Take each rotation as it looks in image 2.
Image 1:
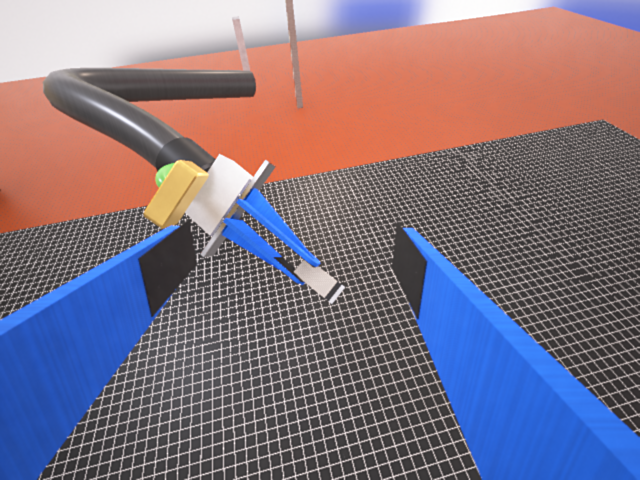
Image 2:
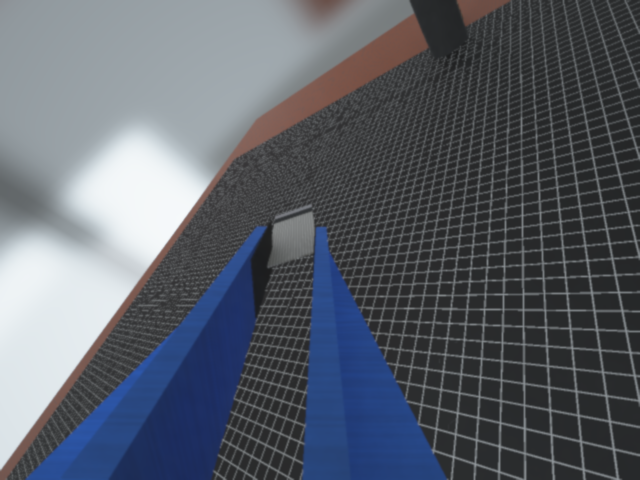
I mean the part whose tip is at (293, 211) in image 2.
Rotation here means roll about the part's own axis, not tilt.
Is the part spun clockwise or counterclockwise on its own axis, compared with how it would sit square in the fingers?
Counterclockwise
